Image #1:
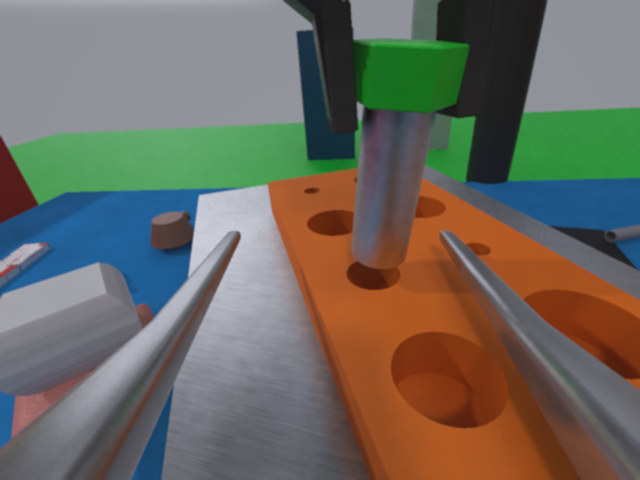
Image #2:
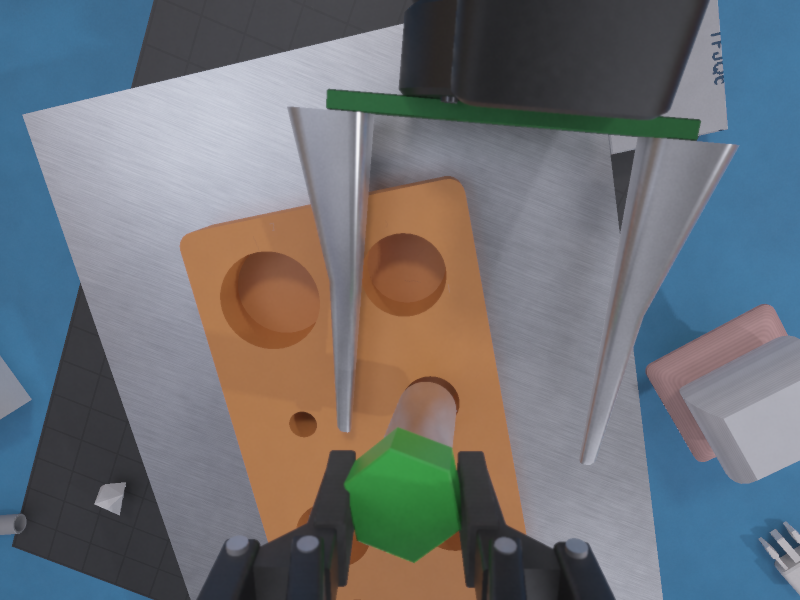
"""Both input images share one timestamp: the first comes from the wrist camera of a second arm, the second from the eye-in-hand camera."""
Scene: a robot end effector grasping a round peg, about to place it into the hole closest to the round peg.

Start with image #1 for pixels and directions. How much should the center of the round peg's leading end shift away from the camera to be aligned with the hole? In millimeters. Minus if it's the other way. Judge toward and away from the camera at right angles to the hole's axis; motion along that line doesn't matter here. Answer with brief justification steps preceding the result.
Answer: Image #1: tip at (378, 251), hole at (373, 273)
Image #2: tip at (426, 410), hole at (430, 403)
Let g be the gap along the axis, d the offset away from image #1's camera, and s the offset to the right in image #1
s ≈ 2.0 mm
In image #1 it looks 8.5 mm out along the axis: 0.81 g + 0.59 d - 0.01 s = 8.5
In image #2 it looks 2.5 mm out along the axis: 0.42 g + 0.89 d - 0.2 s = 2.5
Solving: g = 12.4 mm, d = -2.6 mm
Answer: +2.6
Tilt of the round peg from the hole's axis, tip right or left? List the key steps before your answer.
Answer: Tip at (378, 251)
50 mm back along its center line: (397, 117)
If it were straight, that would be at (382, 114)
The difference has a component of 15.5 px right
At about 3.36 px/mm, that's 15.5 / 3.36 = 4.6 mm
Its rear end leans asin(4.6 / 50) = 5° that way, so its tip points left
Answer: left
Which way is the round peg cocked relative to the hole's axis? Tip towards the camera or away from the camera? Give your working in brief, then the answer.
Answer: If it were straight, the round peg would be seen about 58° from end-on
It's seen about 54° from end-on
Its rear end leans 58 - 54 = 4° towards the camera, so its tip points away from the camera
Answer: away
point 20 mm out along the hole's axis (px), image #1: (373, 230)
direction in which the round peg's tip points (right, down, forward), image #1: [-0.02, 0.82, 0.57]
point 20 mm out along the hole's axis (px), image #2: (430, 427)
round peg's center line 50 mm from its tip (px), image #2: (410, 472)
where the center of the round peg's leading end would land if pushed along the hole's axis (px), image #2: (427, 396)
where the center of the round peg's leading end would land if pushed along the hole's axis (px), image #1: (377, 277)
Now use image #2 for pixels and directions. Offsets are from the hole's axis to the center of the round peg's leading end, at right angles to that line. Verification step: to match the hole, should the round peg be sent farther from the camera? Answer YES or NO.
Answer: YES
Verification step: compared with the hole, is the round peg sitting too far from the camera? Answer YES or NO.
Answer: NO
